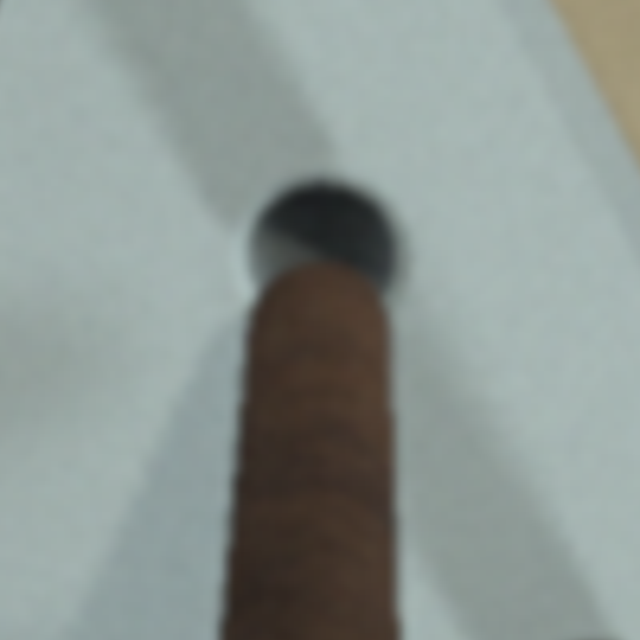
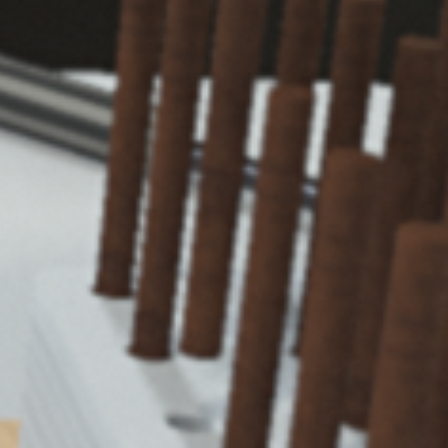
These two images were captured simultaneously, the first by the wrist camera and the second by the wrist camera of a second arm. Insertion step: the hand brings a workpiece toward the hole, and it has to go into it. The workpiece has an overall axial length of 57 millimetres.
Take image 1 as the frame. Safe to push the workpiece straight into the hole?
Yes. It's lined up and straight, so slide it straight in.
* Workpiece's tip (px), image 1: x=318, y=333
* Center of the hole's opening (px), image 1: x=322, y=258
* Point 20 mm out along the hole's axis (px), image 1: x=315, y=459
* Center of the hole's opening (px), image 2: x=191, y=421
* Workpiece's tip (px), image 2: x=200, y=352
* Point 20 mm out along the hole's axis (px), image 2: x=213, y=242
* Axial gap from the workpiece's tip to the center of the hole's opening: 7.9 mm
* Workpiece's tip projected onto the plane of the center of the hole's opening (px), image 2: x=192, y=421
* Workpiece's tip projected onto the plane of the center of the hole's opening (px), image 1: x=320, y=261

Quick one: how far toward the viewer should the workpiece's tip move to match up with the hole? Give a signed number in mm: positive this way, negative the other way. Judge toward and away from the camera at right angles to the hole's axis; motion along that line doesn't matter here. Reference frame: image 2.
0.1
